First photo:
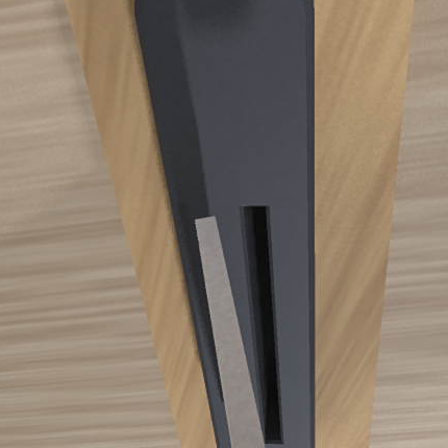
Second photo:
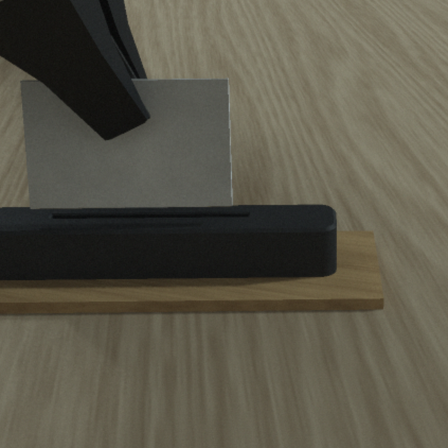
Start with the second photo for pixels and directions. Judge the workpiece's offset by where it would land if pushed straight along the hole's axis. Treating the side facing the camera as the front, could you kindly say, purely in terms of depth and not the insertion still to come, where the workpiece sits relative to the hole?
In front of it
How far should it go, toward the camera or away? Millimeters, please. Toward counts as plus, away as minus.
-4.3 mm
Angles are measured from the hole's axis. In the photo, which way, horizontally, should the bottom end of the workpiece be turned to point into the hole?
Right
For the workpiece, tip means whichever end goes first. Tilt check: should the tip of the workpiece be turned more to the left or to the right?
right
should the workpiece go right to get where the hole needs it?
yes
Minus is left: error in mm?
-4.7 mm
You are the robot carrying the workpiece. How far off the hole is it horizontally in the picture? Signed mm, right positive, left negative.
-4.7 mm
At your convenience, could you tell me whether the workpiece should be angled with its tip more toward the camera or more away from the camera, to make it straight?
Away
